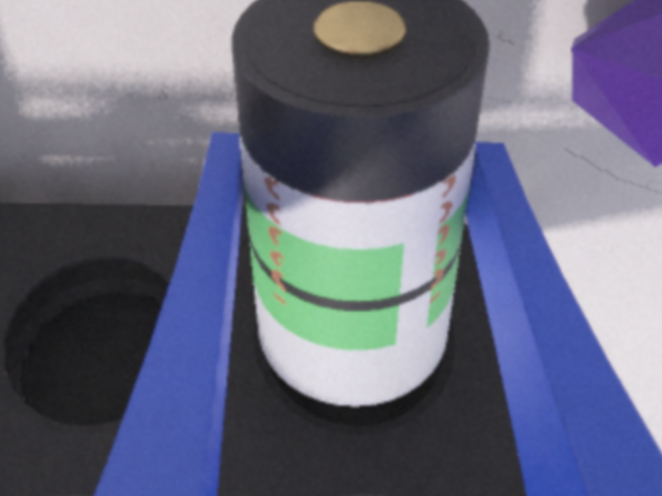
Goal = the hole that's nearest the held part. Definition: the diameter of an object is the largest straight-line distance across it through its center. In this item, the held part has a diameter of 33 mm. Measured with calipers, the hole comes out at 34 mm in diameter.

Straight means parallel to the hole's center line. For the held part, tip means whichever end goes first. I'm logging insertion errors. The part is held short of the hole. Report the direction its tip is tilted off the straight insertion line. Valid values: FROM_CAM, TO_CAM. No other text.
TO_CAM
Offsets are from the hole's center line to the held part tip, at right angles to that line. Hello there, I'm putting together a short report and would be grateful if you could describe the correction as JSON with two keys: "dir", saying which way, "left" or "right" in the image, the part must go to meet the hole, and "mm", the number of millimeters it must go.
{"dir": "right", "mm": 1}
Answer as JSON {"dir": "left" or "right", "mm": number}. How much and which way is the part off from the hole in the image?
{"dir": "left", "mm": 1}
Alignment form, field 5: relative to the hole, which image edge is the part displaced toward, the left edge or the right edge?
Left edge
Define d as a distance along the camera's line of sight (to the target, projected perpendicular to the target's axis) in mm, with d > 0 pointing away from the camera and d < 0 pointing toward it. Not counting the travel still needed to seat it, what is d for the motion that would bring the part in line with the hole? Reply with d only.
3
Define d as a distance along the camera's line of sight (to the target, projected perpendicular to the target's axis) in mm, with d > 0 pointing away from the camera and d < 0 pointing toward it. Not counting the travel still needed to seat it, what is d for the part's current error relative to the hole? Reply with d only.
-3
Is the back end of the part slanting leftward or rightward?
It slants leftward.
